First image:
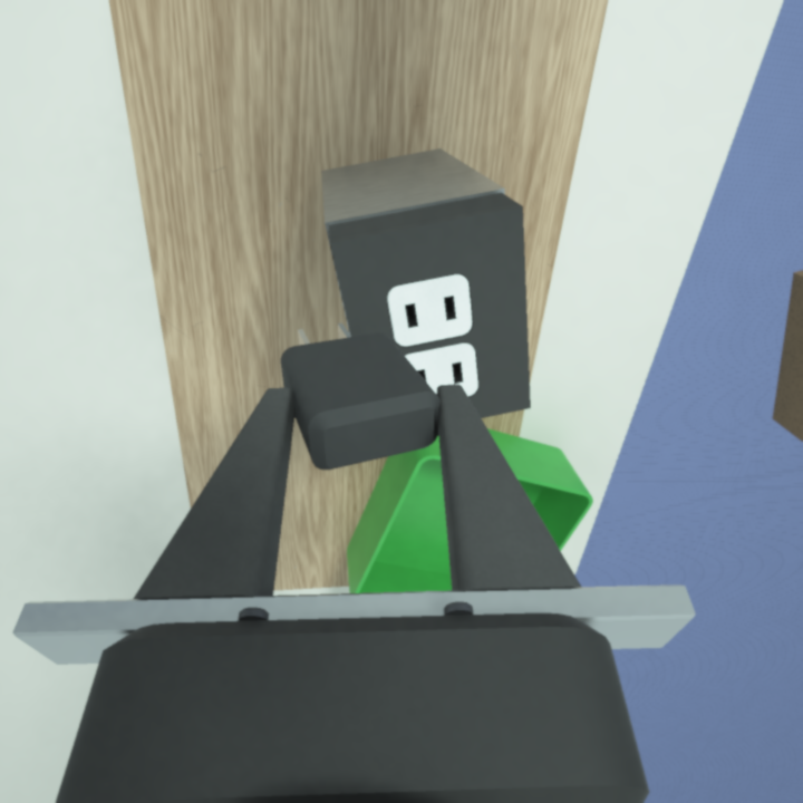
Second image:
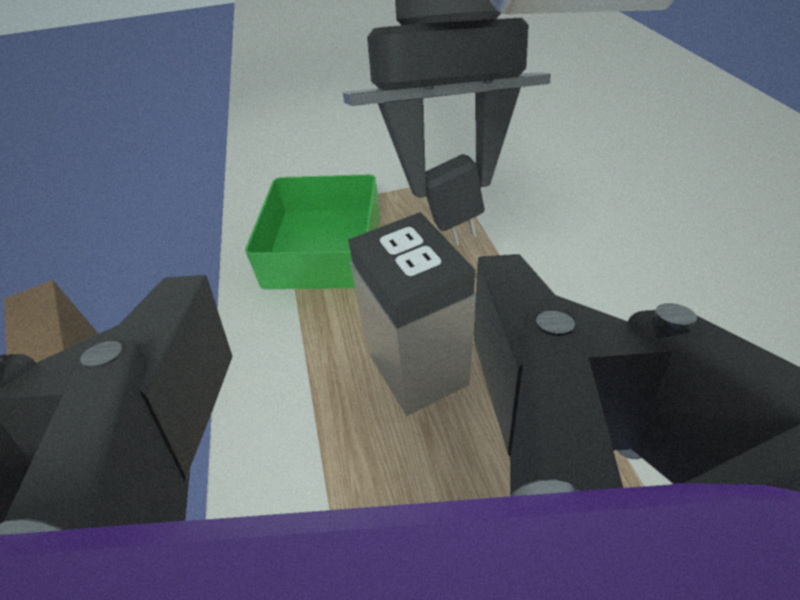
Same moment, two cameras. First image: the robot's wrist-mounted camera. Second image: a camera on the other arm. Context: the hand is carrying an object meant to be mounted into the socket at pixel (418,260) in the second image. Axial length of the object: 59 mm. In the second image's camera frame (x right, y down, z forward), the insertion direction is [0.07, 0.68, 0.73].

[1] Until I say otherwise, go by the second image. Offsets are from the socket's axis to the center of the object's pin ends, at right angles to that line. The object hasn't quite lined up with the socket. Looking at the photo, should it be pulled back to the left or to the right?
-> It should be pulled back to the left.
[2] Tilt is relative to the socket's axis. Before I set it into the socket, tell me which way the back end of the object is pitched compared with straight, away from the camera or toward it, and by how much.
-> Toward the camera by 4°
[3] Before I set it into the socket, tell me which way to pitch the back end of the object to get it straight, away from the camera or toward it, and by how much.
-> Away from the camera by 4°
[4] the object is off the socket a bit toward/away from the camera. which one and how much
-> away, 17.9 mm
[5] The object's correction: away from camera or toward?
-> Toward the camera.
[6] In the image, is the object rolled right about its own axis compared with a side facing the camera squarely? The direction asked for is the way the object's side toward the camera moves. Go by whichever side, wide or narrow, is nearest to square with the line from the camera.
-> Yes
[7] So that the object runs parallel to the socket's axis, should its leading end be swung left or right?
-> Left
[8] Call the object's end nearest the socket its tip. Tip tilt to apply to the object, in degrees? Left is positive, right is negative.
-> +12°
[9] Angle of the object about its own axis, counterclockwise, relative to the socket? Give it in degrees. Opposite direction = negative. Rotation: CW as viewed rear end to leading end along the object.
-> -8
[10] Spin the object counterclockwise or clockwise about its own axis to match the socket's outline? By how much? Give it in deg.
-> Counterclockwise, 8°
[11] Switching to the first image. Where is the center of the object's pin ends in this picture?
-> x=320, y=335
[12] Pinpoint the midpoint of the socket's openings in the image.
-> x=430, y=312
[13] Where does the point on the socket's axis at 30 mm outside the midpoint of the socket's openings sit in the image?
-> x=450, y=351
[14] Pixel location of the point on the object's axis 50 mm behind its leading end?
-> x=368, y=416
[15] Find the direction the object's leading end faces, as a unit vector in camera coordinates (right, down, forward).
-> [-0.35, -0.49, 0.80]
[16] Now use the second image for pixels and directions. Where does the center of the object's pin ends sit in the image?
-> x=465, y=238
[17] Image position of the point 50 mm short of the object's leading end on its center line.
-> x=450, y=179
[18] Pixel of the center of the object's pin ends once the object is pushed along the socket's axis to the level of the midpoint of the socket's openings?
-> x=464, y=241
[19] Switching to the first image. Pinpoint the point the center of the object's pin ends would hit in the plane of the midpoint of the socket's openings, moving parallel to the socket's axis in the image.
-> x=320, y=331
